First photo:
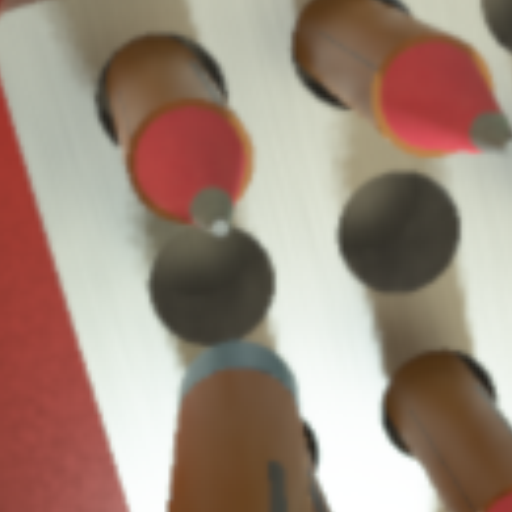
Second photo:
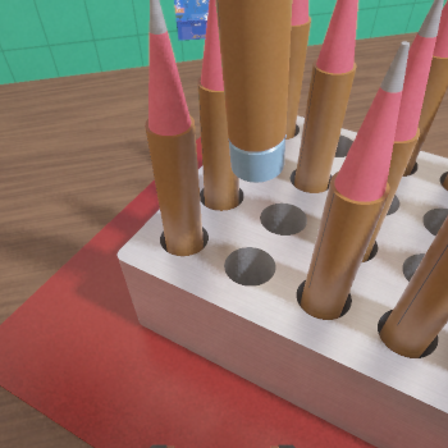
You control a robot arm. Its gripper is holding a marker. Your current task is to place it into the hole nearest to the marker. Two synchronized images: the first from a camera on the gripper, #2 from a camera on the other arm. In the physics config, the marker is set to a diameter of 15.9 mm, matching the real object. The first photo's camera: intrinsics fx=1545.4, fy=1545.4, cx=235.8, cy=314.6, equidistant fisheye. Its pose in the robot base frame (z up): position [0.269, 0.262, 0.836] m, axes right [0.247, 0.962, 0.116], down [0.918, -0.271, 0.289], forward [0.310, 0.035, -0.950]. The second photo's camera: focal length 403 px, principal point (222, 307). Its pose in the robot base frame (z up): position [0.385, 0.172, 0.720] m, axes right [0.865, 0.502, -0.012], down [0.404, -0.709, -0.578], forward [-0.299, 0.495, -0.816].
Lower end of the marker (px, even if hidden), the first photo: (239, 395)
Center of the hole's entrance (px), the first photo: (212, 285)
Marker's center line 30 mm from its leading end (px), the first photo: (238, 486)
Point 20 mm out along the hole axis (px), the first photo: (226, 321)
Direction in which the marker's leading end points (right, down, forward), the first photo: [0.00, -0.29, 0.96]
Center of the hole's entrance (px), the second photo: (249, 266)
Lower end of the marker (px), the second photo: (257, 166)
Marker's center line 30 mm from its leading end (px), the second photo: (255, 64)
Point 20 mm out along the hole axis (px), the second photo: (252, 229)
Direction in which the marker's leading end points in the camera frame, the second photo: [0.09, 0.50, 0.86]
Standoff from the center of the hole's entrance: 47.6 mm
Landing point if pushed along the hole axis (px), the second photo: (250, 270)
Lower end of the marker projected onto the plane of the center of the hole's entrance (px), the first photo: (204, 295)
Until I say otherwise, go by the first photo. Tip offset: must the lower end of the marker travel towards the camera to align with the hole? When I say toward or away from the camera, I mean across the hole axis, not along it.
Yes
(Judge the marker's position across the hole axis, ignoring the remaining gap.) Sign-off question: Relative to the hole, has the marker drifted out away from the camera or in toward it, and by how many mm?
Out away from the camera, 1.1 mm
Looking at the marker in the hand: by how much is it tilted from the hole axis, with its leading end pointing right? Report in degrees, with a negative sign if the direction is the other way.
7
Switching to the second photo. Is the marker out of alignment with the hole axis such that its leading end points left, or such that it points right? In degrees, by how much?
Right, 4°
